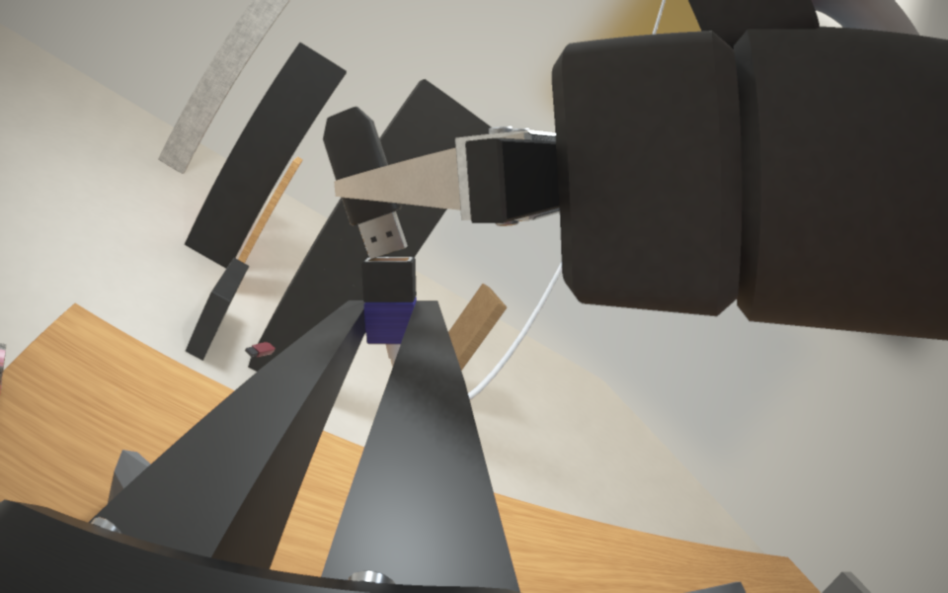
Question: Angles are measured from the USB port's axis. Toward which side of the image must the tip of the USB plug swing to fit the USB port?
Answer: Left
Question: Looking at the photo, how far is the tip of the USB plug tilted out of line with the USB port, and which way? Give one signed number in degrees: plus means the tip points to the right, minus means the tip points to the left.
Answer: 17°
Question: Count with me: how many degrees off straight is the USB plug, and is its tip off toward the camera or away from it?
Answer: 6 degrees, toward the camera.
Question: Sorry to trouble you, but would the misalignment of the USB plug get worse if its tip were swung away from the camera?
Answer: No
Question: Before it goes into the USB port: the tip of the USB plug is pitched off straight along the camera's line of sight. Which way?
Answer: Toward the lens
